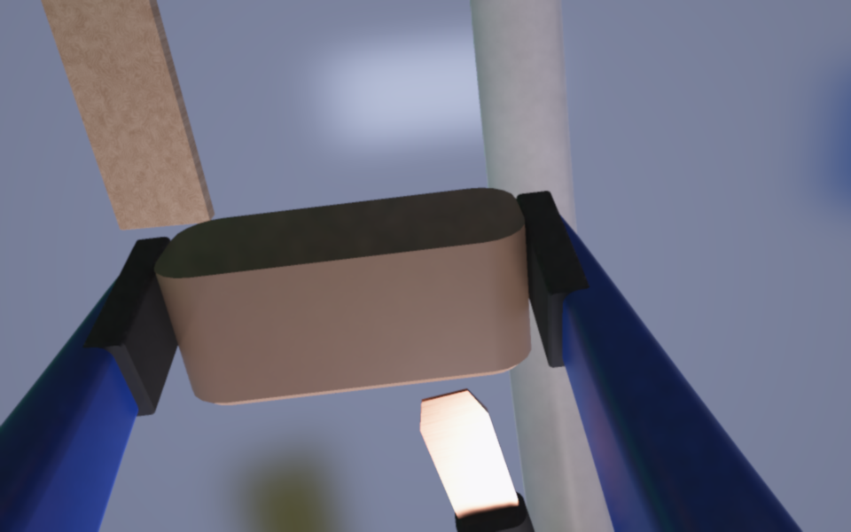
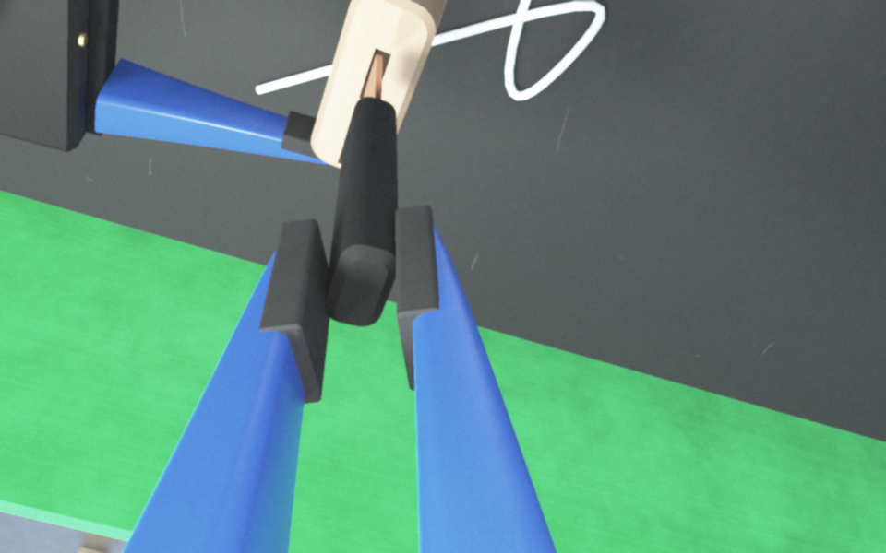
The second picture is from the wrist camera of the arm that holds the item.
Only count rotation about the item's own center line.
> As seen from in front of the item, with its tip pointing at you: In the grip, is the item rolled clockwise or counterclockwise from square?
counterclockwise
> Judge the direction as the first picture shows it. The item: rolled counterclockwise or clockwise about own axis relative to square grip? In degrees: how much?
25.4° counterclockwise
